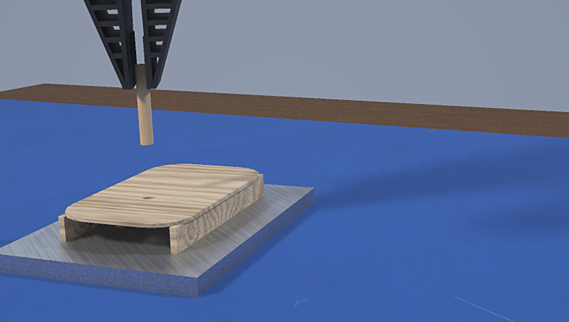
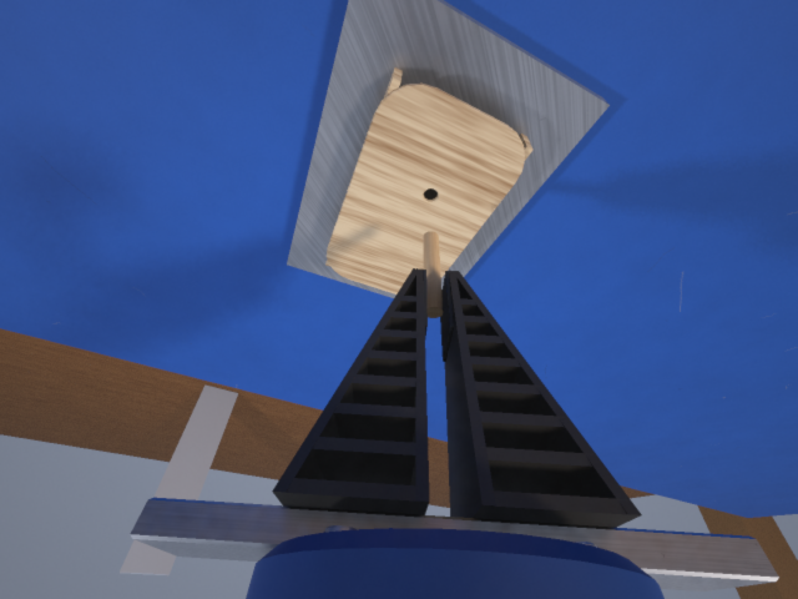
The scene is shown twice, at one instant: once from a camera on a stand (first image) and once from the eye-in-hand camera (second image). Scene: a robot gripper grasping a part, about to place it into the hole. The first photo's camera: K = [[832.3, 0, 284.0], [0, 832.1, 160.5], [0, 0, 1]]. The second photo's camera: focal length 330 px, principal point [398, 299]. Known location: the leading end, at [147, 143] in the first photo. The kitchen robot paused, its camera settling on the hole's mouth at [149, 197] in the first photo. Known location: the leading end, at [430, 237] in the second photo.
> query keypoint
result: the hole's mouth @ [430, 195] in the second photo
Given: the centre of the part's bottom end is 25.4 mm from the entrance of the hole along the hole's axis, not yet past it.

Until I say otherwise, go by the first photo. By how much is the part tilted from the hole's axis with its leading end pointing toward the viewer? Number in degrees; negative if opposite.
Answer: 0.7
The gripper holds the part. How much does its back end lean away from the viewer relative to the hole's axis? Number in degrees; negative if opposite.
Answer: 0.7
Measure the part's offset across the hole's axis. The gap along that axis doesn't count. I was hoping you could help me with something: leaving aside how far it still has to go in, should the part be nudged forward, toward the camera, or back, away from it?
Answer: forward
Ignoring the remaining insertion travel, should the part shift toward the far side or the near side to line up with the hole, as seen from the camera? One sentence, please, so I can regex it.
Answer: It should shift toward the near side.
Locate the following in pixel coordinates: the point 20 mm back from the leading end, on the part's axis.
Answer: [144, 101]
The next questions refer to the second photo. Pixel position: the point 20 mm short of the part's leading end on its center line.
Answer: [432, 273]
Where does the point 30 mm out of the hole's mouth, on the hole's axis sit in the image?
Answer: [431, 239]
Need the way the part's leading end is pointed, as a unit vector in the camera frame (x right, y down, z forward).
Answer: [0.04, -0.77, 0.64]
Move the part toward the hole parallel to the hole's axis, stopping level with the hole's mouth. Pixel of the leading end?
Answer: [429, 200]
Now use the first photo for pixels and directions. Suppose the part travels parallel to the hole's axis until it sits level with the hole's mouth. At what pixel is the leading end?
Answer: [150, 195]
